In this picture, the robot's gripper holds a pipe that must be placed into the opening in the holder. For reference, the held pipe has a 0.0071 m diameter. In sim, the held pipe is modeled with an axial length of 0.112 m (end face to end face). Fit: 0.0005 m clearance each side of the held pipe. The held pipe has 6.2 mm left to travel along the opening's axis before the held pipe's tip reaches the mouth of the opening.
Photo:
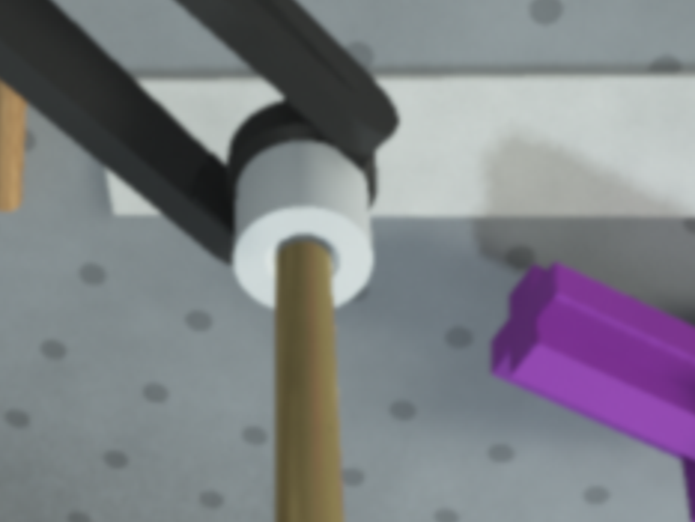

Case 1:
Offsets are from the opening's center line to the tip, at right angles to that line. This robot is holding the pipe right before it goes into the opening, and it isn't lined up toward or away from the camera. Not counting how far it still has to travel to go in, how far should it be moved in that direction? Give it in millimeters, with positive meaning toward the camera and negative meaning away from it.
-5.0 mm
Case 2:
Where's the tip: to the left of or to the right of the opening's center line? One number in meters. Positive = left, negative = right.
0.0000
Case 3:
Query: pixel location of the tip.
(303, 263)
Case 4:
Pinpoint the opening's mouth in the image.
(303, 261)
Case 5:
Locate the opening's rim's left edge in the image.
(272, 262)
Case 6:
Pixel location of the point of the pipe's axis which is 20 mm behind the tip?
(305, 380)
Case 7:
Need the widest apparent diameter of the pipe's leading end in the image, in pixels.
57
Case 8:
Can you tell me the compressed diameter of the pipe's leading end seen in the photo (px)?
43
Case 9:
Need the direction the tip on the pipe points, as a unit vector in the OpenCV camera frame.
[-0.01, -0.63, 0.78]
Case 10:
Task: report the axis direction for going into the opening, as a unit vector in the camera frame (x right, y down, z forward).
[0.00, -0.62, 0.78]
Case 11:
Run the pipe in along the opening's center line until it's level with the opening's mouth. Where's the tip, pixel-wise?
(302, 231)
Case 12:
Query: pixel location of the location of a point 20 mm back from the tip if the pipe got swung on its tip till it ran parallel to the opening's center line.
(305, 379)
